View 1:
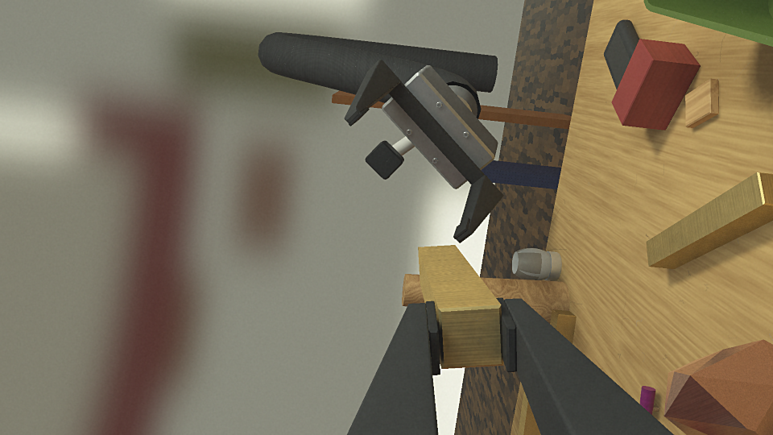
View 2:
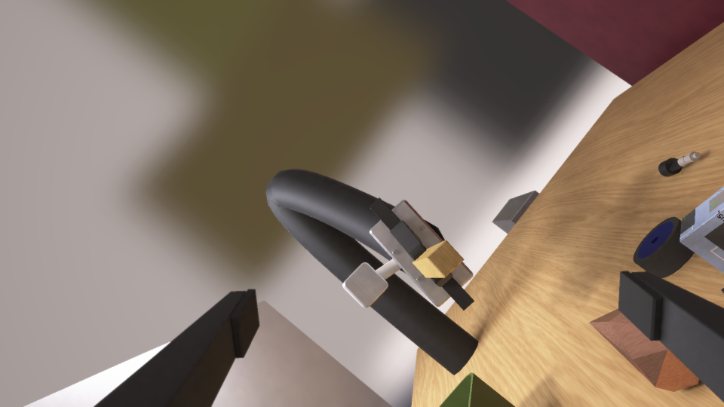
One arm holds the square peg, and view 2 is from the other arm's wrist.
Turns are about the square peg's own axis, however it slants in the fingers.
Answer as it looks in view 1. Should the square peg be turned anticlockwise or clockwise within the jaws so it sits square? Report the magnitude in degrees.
0°

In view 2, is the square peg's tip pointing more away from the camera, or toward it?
toward
